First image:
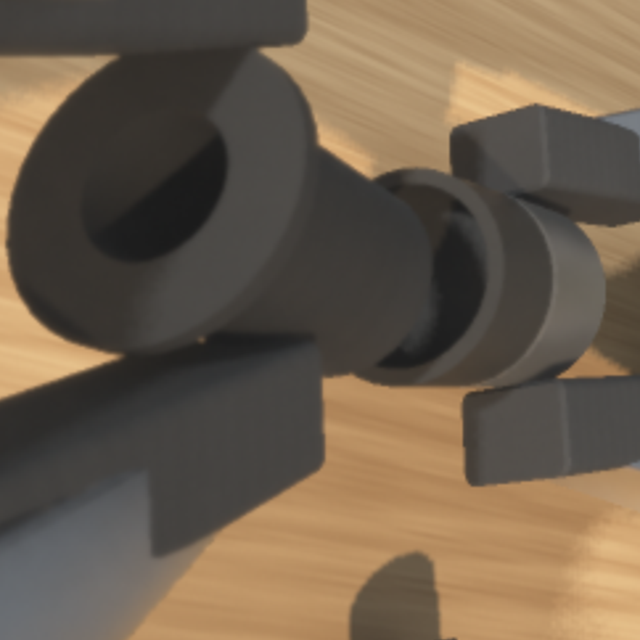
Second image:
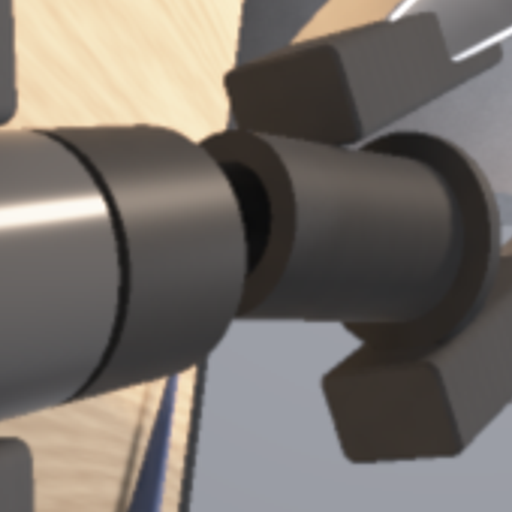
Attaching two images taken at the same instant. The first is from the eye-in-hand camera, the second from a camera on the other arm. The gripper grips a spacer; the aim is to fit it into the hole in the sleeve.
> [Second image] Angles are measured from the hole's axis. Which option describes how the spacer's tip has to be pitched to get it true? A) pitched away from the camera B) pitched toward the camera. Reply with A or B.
B
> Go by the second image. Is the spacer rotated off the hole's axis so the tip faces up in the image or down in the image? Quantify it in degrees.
up, 9°
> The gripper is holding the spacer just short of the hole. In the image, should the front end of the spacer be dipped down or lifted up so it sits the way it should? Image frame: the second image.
down
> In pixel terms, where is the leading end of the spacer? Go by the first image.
(343, 279)
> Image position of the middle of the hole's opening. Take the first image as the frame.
(404, 274)
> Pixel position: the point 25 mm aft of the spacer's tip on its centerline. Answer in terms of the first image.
(184, 198)
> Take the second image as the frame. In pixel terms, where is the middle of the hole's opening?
(146, 250)
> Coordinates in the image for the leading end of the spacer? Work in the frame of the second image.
(224, 223)
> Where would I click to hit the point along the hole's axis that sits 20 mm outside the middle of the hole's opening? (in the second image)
(291, 229)
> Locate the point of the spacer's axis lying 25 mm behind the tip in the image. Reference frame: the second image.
(389, 239)
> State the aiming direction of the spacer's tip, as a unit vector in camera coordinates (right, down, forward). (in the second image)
[-0.57, -0.18, -0.80]
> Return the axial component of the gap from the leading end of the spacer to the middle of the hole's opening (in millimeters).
10.8 mm
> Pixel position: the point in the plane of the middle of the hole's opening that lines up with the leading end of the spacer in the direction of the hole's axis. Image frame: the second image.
(141, 234)
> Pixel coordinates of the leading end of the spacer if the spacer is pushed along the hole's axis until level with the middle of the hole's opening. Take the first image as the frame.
(400, 288)
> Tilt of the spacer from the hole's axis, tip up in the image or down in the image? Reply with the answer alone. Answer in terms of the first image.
down
